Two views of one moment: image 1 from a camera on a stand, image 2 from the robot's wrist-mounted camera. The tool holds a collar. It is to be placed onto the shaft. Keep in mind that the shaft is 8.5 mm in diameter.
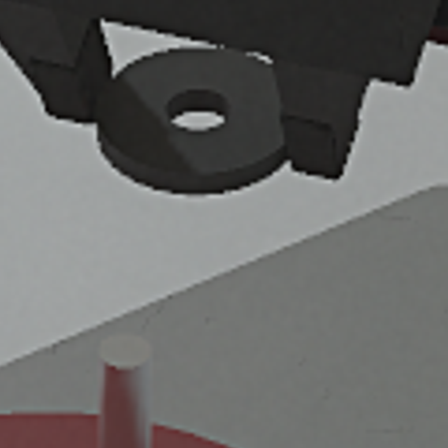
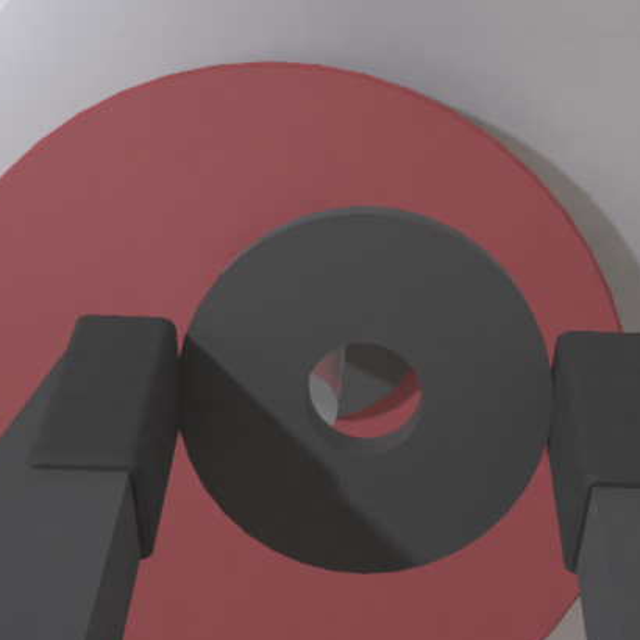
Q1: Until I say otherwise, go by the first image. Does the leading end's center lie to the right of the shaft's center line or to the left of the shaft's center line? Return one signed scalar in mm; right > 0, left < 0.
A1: 11.6
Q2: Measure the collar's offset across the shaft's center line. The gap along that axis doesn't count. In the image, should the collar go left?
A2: Yes
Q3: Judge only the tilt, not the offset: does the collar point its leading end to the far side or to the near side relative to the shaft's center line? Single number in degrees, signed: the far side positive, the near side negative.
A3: 1.3
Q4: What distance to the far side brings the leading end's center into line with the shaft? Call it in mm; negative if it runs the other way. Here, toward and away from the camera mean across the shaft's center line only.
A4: -9.9
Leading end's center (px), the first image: (199, 131)
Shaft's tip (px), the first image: (124, 350)
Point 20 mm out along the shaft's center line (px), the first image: (123, 250)
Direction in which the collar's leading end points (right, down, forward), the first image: [0.01, 0.67, 0.75]
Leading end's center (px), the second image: (365, 384)
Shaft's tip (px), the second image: (302, 407)
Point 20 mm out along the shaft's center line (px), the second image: (288, 465)
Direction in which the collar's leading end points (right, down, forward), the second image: [0.03, -0.22, 0.98]
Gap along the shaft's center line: 35.3 mm
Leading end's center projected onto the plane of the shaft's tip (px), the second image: (370, 301)
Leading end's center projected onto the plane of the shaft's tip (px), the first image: (197, 310)
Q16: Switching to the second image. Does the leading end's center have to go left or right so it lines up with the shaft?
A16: Left
